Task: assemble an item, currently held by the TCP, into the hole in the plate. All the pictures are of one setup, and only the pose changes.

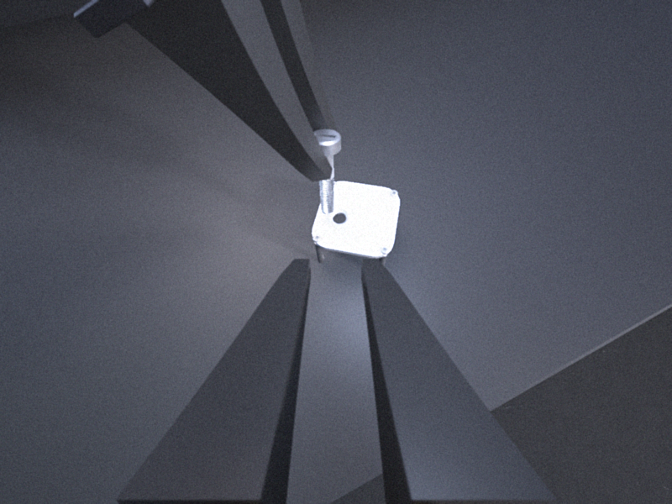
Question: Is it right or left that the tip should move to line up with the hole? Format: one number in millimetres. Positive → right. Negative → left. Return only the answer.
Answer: 8

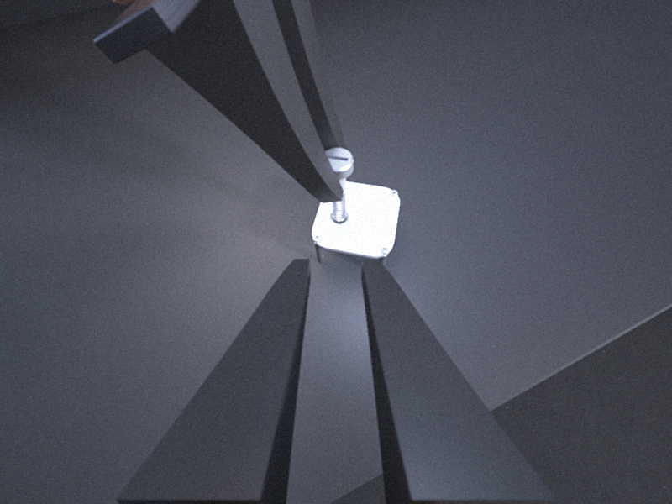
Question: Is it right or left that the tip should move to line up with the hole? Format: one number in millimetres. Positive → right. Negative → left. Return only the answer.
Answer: 0

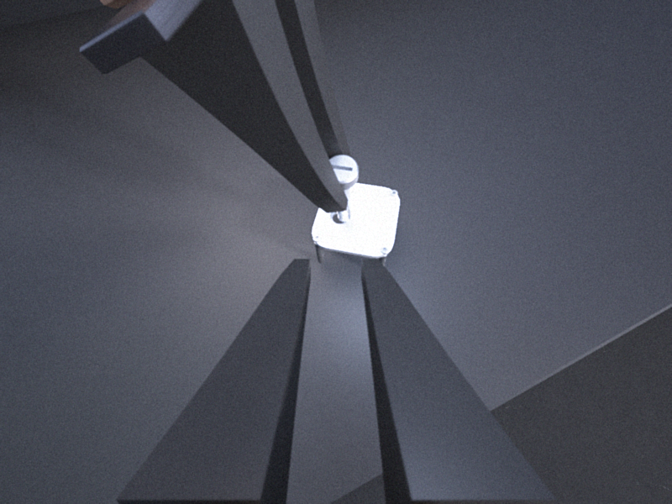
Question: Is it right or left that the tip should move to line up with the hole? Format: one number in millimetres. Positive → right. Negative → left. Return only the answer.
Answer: -4

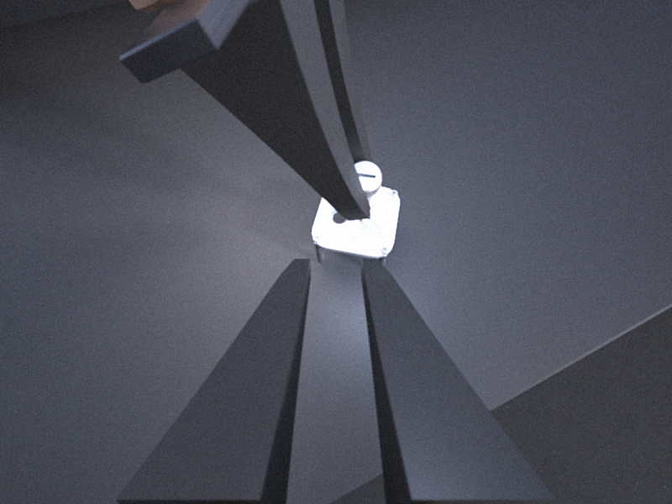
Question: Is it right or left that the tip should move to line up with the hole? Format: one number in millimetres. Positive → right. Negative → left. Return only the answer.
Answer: -19

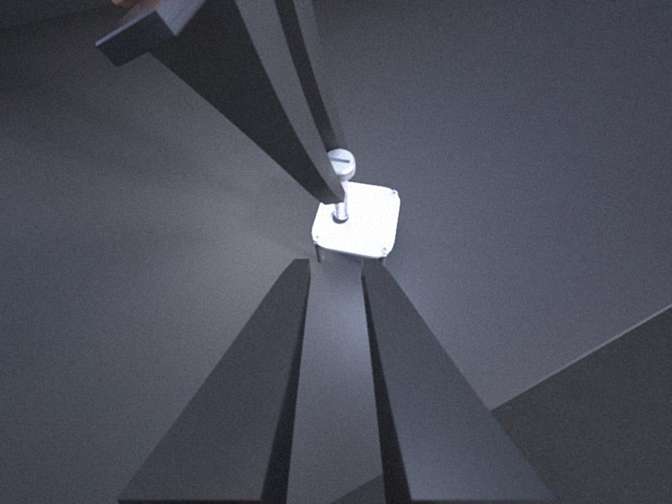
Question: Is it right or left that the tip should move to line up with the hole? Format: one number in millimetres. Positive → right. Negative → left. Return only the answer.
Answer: -2

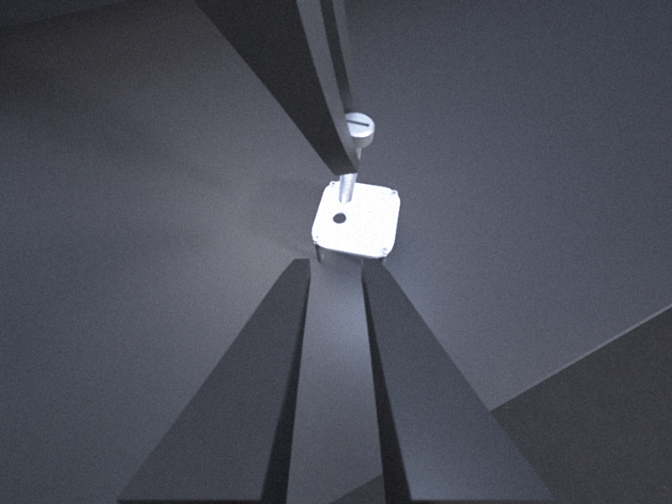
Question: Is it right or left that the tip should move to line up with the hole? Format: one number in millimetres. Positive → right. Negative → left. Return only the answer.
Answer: -4

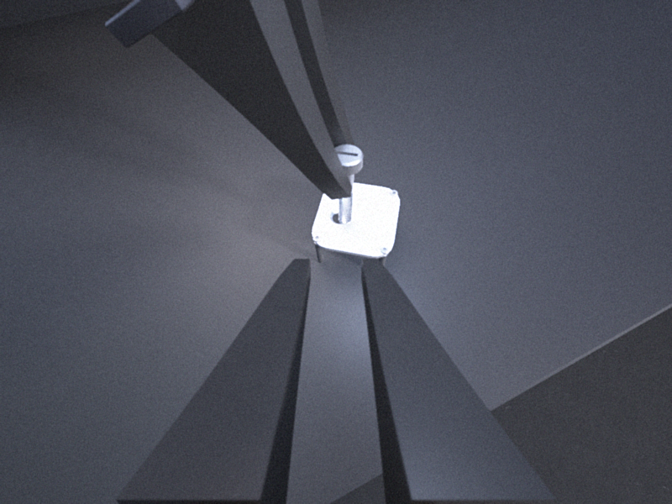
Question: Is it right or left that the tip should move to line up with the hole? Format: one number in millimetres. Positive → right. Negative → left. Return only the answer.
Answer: -4

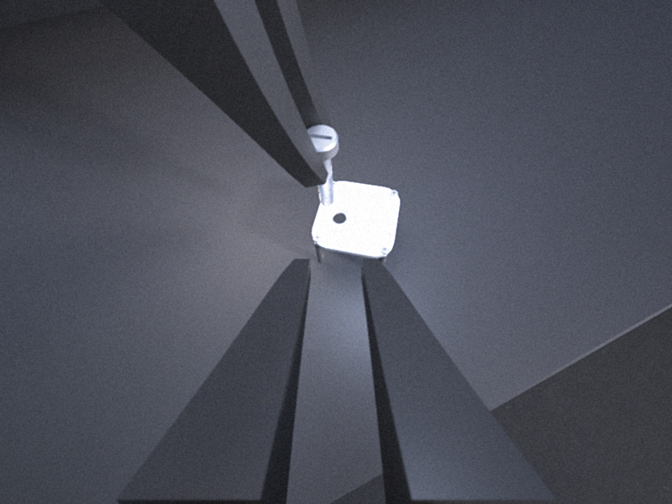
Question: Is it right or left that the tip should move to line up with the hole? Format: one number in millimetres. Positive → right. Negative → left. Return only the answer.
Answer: 8
